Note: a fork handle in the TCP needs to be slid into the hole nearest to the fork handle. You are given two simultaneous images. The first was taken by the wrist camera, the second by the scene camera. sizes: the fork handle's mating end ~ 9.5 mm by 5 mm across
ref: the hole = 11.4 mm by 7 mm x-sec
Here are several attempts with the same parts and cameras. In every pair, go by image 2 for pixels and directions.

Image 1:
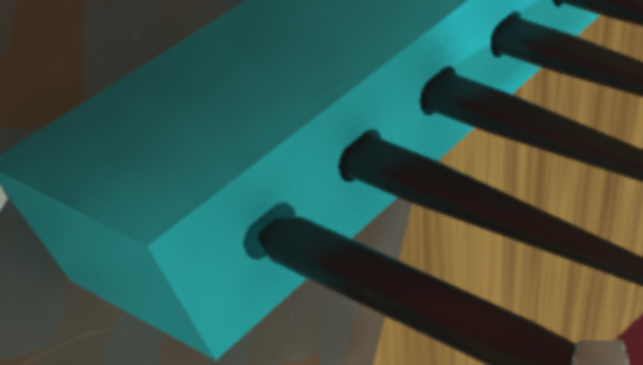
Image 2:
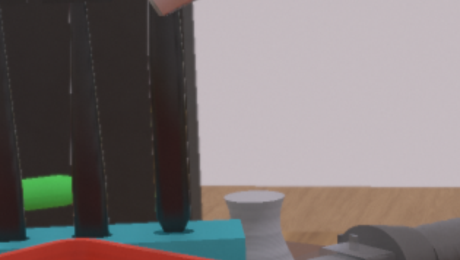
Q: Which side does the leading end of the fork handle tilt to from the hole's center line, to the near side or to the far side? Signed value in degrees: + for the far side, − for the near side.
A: 0
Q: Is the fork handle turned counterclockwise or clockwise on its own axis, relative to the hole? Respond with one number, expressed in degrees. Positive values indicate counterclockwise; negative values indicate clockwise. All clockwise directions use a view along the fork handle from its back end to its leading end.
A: 0
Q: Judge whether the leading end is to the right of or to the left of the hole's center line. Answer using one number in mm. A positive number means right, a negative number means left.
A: 0
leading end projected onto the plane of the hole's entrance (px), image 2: (174, 231)

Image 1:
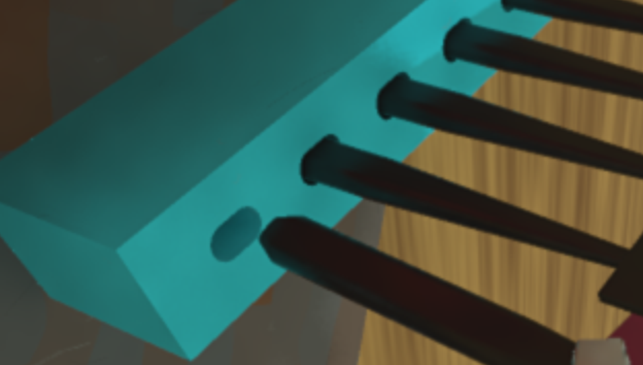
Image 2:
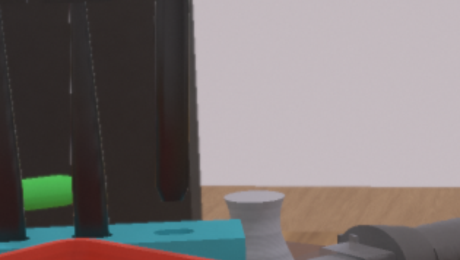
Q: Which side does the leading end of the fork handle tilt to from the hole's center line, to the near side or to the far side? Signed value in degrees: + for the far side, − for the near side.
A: -3
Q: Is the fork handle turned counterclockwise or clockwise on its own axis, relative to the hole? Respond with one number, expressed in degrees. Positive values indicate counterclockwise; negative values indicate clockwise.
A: 11
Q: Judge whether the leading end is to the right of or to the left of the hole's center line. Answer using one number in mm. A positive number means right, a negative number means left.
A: 0
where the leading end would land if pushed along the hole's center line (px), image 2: (173, 234)

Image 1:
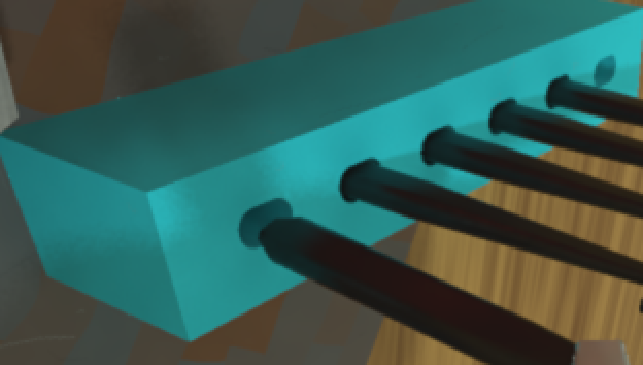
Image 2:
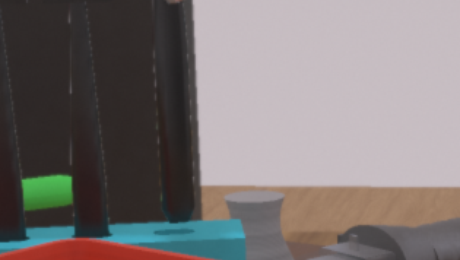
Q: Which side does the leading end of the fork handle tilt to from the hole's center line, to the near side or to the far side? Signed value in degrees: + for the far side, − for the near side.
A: -4
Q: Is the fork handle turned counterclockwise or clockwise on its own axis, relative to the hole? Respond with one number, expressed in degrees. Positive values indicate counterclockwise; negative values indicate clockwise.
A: 16
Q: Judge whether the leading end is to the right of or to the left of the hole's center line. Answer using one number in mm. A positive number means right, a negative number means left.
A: 1
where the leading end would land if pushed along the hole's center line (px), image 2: (179, 231)

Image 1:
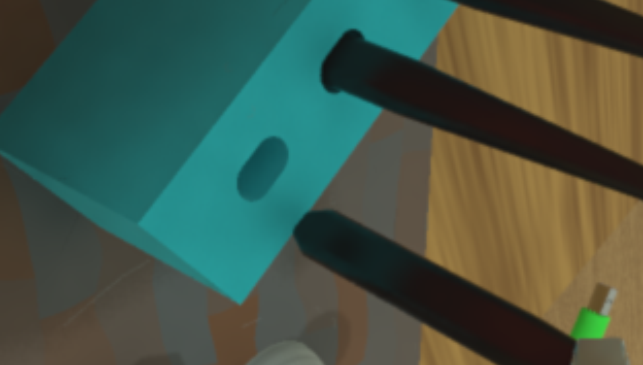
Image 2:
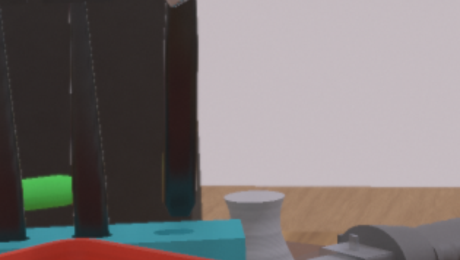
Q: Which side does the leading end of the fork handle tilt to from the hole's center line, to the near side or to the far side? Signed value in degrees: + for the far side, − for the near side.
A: 5
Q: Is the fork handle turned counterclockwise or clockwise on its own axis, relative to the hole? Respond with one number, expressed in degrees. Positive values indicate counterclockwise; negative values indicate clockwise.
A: -1
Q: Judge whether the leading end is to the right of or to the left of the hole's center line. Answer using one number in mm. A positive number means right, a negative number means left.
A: 2
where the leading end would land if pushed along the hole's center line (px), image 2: (180, 222)

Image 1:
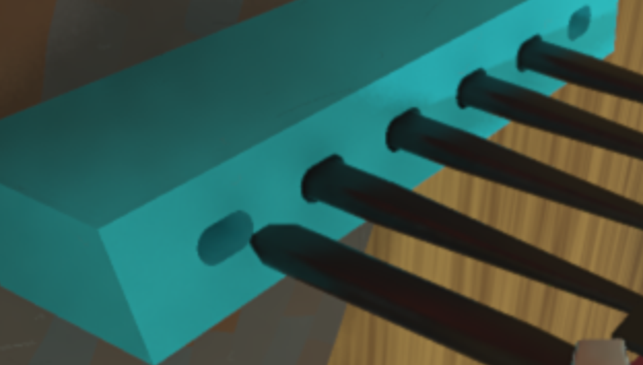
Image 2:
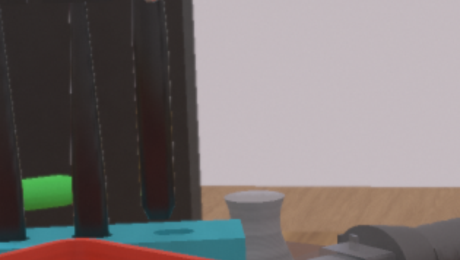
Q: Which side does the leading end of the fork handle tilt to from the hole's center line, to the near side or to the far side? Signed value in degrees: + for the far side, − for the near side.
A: 0
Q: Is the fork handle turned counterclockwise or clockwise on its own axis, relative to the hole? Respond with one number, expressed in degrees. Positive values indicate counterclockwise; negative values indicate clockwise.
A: 1
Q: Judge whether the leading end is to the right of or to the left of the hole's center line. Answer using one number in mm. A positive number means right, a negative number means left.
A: -4
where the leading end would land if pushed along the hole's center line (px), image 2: (159, 232)

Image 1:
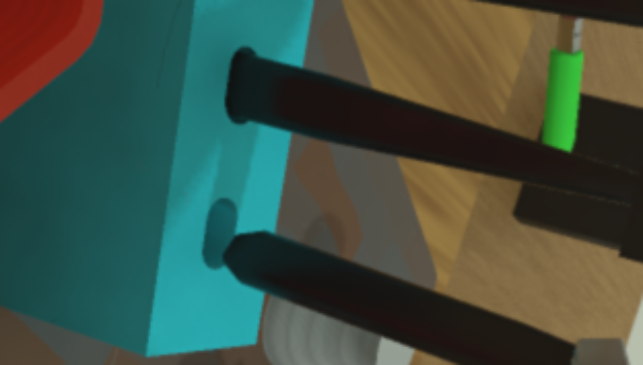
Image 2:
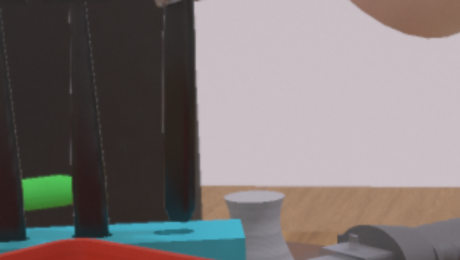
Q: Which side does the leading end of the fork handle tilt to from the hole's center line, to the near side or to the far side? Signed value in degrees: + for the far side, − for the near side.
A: 1
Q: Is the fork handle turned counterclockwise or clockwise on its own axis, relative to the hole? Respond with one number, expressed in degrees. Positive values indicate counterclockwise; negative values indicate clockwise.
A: -32
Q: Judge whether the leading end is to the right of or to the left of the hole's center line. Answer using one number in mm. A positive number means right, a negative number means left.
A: 2
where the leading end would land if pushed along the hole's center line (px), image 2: (180, 231)
